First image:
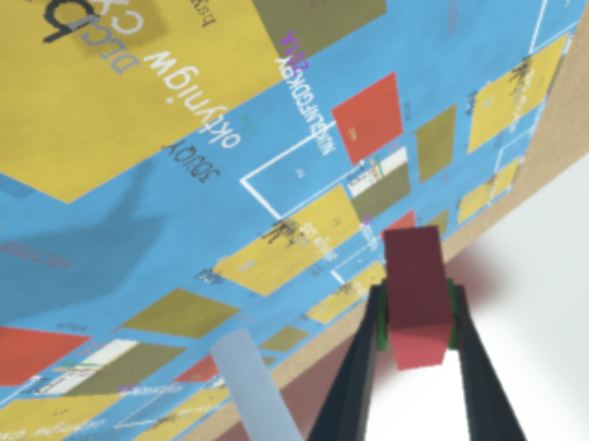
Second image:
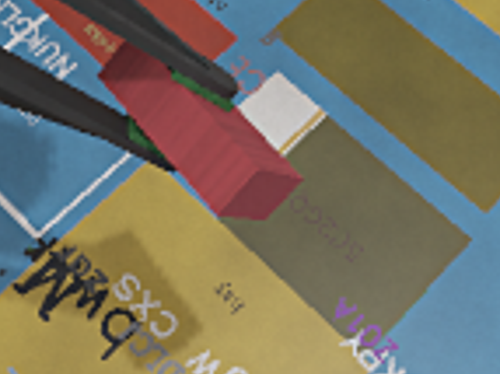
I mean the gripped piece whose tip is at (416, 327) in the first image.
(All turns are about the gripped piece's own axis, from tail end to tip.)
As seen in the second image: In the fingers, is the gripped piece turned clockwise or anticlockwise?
clockwise

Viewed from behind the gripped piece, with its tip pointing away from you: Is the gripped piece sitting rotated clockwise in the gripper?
no

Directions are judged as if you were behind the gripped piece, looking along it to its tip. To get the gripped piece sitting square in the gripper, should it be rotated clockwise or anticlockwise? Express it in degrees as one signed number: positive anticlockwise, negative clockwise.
-6.4

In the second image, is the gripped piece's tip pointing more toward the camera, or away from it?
toward

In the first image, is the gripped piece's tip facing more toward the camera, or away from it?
away
